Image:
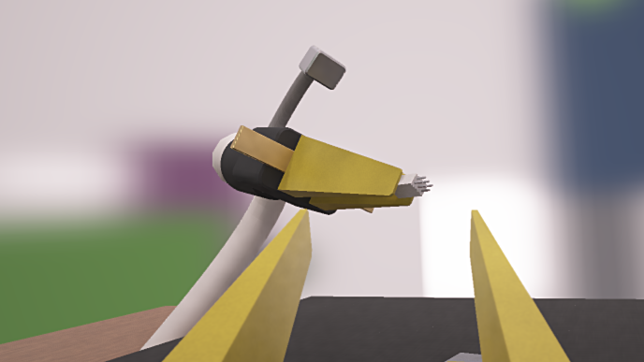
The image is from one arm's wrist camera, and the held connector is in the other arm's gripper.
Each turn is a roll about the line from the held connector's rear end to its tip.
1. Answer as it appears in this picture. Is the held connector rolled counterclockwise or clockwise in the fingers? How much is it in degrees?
clockwise, 19°
